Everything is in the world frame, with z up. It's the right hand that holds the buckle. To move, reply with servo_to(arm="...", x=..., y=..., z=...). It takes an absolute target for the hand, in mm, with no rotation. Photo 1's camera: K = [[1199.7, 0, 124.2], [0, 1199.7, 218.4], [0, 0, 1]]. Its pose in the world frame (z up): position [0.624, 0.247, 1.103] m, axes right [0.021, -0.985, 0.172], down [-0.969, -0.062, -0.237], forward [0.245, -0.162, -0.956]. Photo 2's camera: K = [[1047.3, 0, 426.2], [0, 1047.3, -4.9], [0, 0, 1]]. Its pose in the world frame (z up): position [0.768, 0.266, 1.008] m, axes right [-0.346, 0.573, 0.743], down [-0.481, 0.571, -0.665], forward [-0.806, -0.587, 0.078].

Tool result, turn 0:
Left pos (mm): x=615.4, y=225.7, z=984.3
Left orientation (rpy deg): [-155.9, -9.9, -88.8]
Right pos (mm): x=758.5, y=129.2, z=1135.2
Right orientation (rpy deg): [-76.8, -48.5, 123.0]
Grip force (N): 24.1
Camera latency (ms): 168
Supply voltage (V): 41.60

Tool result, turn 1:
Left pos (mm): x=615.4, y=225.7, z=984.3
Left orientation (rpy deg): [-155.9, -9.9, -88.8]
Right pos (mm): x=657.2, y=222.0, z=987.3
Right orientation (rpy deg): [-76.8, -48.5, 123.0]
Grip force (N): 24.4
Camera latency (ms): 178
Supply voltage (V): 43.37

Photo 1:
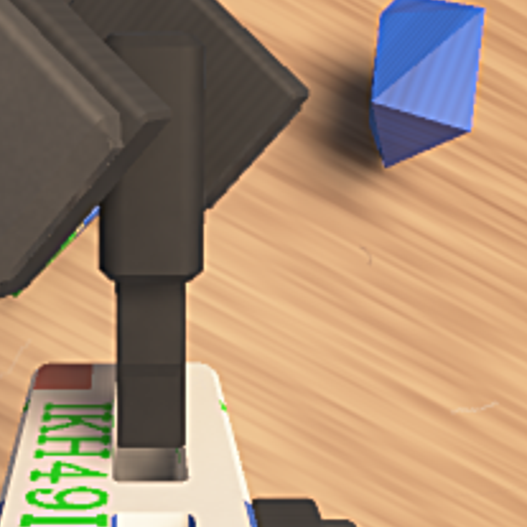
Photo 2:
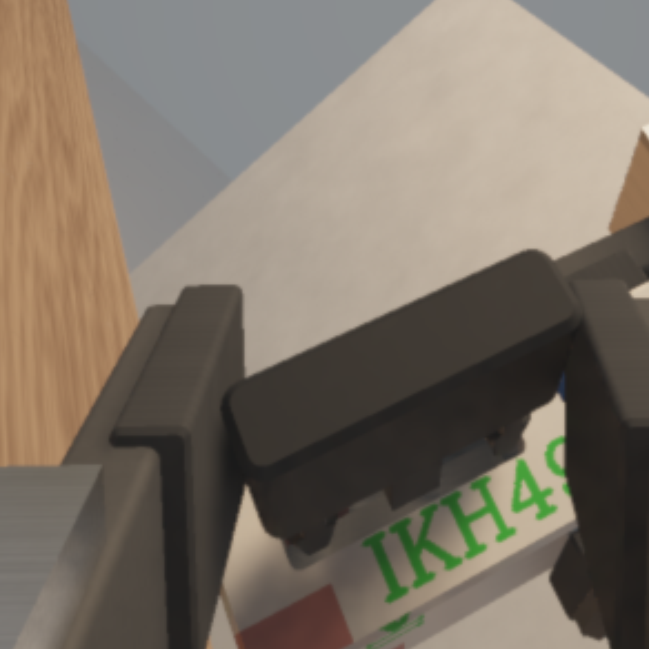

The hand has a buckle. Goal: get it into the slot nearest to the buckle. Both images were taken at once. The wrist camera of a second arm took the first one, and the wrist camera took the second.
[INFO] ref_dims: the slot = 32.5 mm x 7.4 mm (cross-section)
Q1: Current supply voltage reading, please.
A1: 43.37 V
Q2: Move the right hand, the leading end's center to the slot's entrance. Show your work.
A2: Now at x=657.2, y=222.0, z=987.3
Move by x=-2.5, y=-0.3, z=-1.2
x: 657.2 - 2.5 = 654.7
y: 222.0 - 0.3 = 221.7
z: 987.3 - 1.2 = 986.1
=> servo_to(arm="right", x=654.7, y=221.7, z=986.1)
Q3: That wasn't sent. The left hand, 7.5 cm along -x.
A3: servo_to(arm="left", x=540.4, y=225.7, z=984.3)
